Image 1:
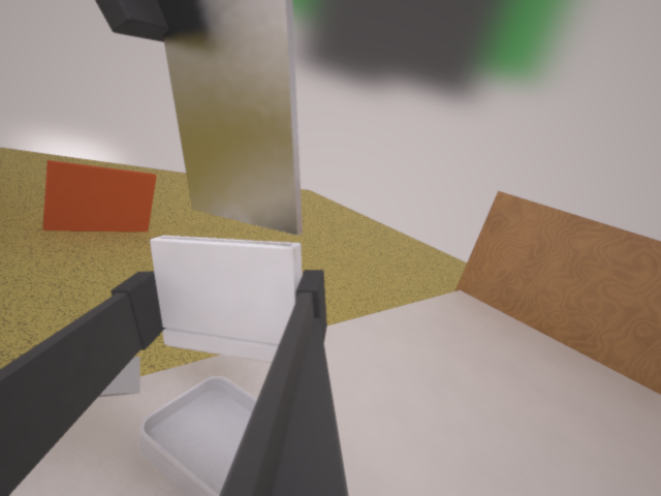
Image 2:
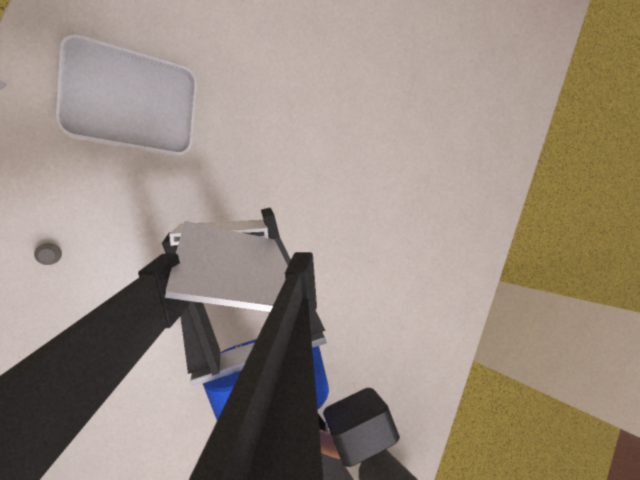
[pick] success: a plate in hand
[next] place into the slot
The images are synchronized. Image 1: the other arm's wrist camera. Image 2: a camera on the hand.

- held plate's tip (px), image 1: [241, 220]
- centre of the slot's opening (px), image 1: [222, 241]
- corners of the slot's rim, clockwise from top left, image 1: [158, 238], [164, 236], [292, 243], [289, 246]
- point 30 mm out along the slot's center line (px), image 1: [214, 157]
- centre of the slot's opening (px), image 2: [220, 236]
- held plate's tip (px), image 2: [230, 232]
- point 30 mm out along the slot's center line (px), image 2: [217, 245]
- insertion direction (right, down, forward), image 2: [-0.23, -0.17, 0.96]
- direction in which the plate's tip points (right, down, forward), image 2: [-0.28, -0.32, 0.91]
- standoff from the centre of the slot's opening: 7.4 mm
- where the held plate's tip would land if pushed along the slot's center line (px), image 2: [231, 230]
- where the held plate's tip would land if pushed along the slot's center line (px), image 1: [243, 239]

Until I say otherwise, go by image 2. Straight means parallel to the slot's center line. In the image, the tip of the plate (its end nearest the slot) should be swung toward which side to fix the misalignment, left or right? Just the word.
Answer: right

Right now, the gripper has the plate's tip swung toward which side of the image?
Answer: Left

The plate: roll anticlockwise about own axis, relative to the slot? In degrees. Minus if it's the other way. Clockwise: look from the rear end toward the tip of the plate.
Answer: -17

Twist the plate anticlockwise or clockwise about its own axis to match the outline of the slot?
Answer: anticlockwise

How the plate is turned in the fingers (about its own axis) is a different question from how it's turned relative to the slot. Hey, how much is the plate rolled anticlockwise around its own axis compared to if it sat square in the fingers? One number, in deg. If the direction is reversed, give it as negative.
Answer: -22

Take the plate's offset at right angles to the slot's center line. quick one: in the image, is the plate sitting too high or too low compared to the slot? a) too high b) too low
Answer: a

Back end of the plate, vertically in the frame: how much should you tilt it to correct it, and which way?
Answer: 9°, up

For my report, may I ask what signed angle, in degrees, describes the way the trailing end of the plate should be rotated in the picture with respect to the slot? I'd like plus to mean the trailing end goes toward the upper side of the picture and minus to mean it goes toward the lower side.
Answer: +9°
